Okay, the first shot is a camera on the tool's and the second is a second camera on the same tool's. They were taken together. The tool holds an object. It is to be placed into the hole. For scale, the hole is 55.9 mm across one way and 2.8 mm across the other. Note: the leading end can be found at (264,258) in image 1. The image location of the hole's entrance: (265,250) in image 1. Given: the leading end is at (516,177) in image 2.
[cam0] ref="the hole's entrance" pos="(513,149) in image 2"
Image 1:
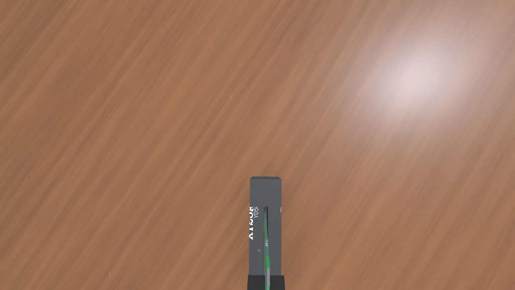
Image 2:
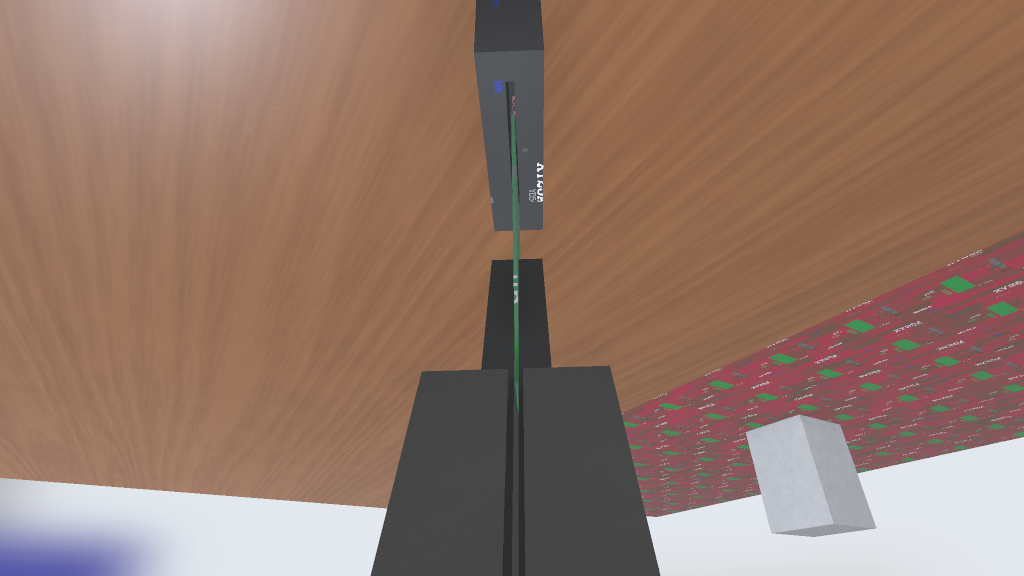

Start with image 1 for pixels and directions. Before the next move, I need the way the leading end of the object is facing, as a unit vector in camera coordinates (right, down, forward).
[0.01, 0.07, 1.00]

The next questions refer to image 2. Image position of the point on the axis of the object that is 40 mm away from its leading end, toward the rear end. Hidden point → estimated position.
(518,273)

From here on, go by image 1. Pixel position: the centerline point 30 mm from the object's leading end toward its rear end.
(265,280)

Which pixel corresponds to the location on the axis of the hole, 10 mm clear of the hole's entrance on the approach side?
(265,255)

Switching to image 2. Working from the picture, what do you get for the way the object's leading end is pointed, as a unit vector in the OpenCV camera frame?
[-0.02, -0.85, 0.53]

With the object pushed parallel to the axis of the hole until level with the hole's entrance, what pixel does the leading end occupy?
(515,148)

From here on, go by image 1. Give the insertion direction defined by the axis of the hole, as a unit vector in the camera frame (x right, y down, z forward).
[0.01, 0.07, 1.00]

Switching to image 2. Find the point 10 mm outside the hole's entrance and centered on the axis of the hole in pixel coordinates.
(513,170)

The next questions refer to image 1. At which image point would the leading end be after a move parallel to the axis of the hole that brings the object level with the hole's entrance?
(264,250)

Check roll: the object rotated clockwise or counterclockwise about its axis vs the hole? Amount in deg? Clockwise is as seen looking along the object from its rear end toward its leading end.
0°

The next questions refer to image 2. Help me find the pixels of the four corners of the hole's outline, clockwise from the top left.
(505,81), (514,81), (519,202), (512,202)

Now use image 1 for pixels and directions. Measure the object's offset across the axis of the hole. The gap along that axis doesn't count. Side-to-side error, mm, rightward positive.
-1 mm

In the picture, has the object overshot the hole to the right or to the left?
It has overshot to the left.

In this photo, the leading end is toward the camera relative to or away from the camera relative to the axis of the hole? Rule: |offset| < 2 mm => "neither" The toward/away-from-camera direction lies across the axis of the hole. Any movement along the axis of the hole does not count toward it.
neither

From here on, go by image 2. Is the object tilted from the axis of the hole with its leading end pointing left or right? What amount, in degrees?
0°
